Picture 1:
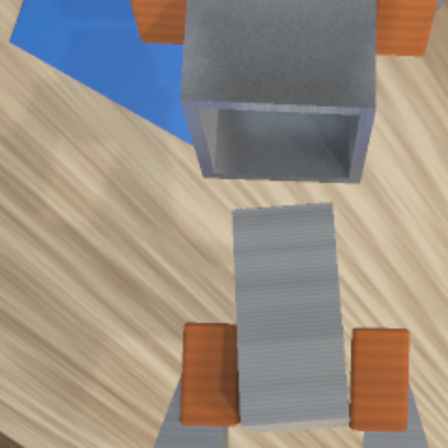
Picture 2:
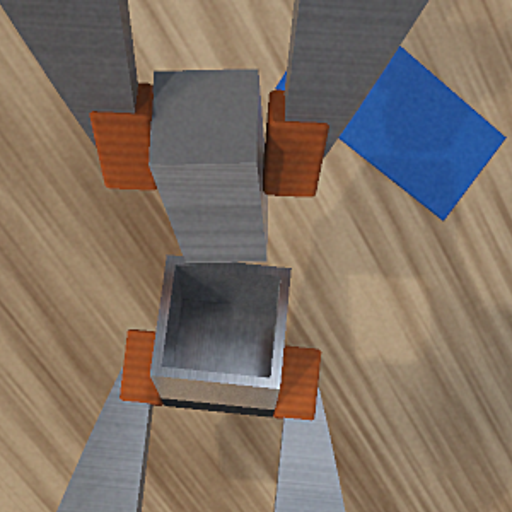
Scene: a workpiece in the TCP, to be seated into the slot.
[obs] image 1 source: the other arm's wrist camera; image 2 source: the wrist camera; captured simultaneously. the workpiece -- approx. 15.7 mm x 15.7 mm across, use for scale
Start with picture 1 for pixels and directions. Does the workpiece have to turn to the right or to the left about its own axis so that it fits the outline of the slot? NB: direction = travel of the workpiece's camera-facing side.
right

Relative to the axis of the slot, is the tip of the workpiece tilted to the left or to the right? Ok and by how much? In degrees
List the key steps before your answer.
Tip at (287, 222)
30 mm back along its center line: (298, 404)
If it were straight, that would be at (281, 404)
The difference has a component of 16.5 px to the right
At about 6.43 px/mm, that's 16.5 / 6.43 = 2.6 mm
Its tail end leans asin(2.6 / 30) = 5° that way, so its tip points to the left
=> 5 degrees left

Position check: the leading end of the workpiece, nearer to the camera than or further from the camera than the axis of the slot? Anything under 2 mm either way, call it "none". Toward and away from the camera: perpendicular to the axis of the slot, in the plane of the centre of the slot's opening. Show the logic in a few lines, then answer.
Picture 1: tip at (287, 222), slot at (280, 146)
Picture 2: tip at (227, 224), slot at (222, 320)
Let g be the gap along the axis, d the offset away from picture 1's camera, and s the offset to the right in picture 1
s ≈ 1.3 mm
In picture 1 it looks 12.3 mm out along the axis: 0.9 g + 0.43 d = 12.3
In picture 2 it looks 18.3 mm out along the axis: 0.34 g + 0.92 d + 0.19 s = 18.3
Solving: g = 5.2 mm, d = 17.7 mm
=> further

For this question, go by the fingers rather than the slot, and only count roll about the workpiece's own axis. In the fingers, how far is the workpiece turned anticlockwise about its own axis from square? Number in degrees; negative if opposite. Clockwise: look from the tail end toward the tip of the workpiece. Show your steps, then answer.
Across its tip, its midline runs from (239, 226) to (334, 219)
Square in the fingers, that would run from (239, 226) to (334, 219)
So it's rolled about 0°
=> 0
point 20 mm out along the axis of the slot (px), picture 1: (276, 280)
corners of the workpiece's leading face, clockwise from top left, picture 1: (231, 209), (332, 201), (336, 234), (246, 241)
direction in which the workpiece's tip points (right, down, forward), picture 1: [-0.08, -0.97, 0.24]
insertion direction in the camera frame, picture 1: [0.01, -0.97, 0.24]
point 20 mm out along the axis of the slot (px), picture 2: (219, 280)
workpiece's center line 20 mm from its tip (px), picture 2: (215, 167)
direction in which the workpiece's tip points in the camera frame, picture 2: [0.05, 0.22, 0.98]
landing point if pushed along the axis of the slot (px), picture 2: (227, 237)
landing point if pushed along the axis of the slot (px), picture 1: (288, 193)
